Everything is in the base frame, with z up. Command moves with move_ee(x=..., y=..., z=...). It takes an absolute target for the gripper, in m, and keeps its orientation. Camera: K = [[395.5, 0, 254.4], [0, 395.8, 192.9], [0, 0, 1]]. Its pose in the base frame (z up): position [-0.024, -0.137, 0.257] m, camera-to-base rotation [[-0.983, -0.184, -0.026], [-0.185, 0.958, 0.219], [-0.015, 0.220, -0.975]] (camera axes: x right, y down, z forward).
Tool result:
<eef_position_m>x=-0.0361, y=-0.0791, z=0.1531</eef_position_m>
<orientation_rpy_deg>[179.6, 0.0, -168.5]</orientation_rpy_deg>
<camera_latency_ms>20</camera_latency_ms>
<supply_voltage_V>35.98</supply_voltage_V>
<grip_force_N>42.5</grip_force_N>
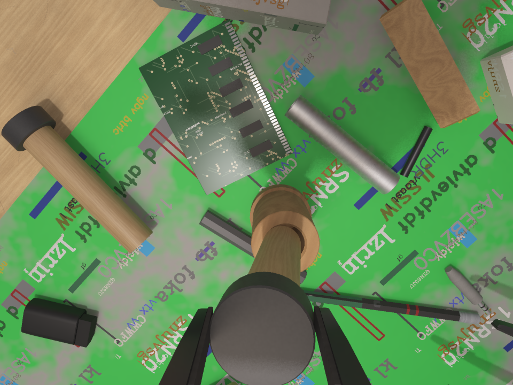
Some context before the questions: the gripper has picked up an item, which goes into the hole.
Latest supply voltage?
35.98 V
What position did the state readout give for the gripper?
x=-0.0361, y=-0.0791, z=0.1531
